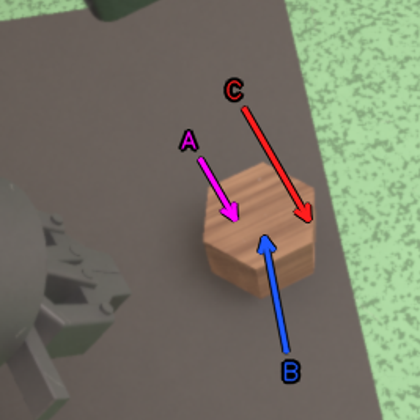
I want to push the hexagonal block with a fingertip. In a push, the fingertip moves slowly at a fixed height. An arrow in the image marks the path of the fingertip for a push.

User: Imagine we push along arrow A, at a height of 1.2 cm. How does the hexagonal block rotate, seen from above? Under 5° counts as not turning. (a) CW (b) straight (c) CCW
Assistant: c
